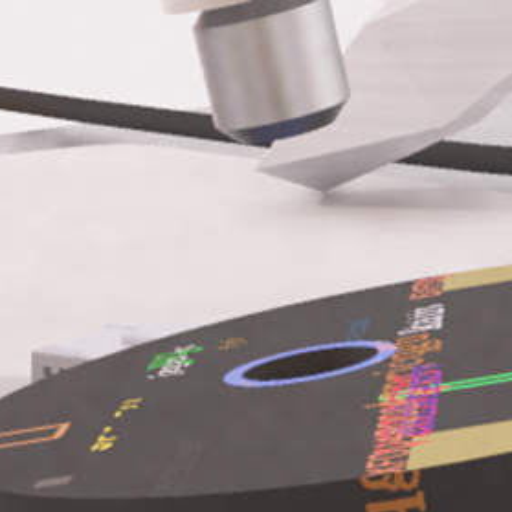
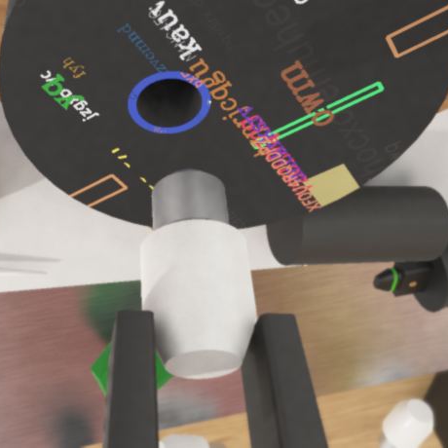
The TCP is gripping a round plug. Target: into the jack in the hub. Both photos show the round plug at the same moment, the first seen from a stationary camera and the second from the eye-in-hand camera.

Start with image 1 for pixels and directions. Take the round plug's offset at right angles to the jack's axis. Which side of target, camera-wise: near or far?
Near.
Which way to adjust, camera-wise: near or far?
Far.
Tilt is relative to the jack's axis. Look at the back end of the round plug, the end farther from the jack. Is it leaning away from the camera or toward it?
Toward it
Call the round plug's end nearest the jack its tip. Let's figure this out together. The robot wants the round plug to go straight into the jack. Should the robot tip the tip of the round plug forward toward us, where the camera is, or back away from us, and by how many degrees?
Forward toward us, 3 degrees.
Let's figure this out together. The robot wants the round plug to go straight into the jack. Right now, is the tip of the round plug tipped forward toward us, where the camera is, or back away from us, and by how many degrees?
Back away from us, 3 degrees.
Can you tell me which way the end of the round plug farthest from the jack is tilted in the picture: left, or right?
Left
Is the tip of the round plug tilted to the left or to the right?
The tip is tilted to the right.
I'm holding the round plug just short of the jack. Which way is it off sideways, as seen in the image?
Right.
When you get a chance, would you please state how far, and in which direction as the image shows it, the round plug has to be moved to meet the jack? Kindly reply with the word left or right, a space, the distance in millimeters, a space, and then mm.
left 1.9 mm
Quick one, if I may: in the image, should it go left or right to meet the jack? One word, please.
left
